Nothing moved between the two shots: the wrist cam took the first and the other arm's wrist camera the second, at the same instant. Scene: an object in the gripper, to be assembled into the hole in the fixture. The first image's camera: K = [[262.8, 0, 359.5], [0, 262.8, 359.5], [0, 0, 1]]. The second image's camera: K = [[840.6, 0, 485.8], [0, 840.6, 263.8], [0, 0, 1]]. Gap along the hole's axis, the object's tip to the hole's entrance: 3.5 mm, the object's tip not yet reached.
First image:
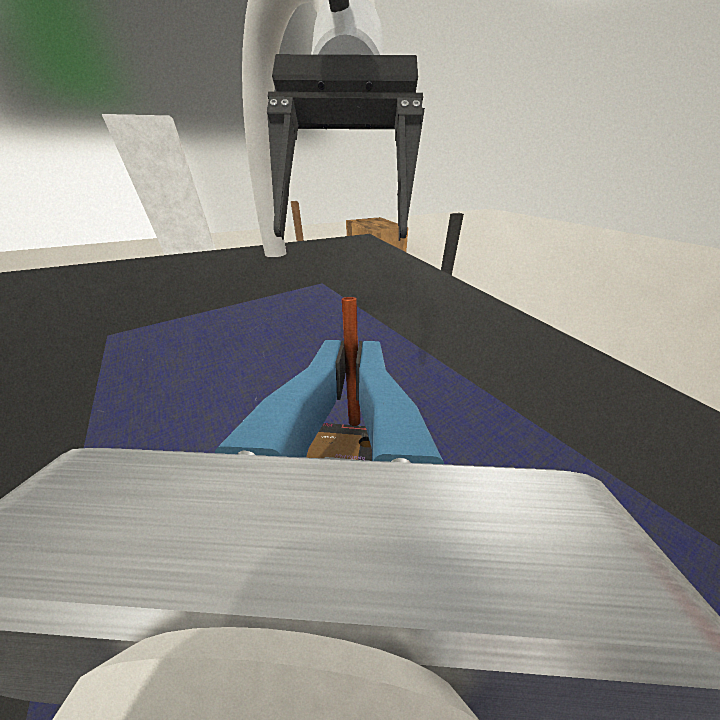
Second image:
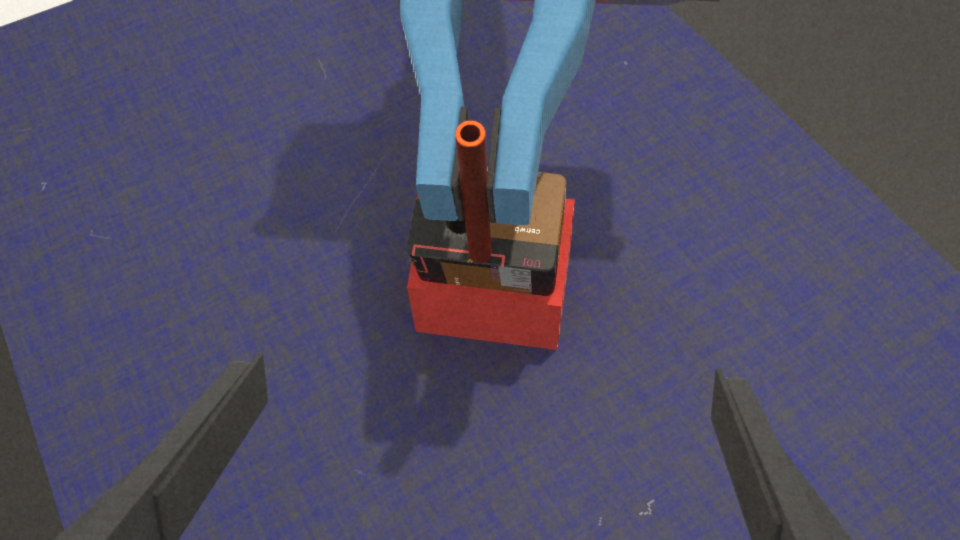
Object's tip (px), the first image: (354, 422)
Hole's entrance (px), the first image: (366, 441)
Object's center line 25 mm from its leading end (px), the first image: (352, 384)
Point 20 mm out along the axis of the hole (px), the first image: (367, 409)
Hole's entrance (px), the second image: (460, 219)
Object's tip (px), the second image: (480, 252)
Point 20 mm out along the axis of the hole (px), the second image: (453, 193)
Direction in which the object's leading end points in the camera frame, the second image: [0.02, 0.37, 0.93]
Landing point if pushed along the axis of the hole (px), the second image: (480, 256)
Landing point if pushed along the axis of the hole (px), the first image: (354, 427)
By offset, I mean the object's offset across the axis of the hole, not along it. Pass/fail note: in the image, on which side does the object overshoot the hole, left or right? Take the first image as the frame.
Left
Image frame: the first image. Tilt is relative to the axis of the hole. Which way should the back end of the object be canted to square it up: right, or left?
It should be canted right.
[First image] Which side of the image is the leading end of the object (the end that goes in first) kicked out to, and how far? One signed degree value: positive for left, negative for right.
-2°
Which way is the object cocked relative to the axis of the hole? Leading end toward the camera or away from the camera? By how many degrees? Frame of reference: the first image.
Away, 2 degrees
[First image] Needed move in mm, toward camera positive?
11.9 mm
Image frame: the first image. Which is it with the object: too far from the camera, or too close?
Too far from the camera, 11.9 mm.
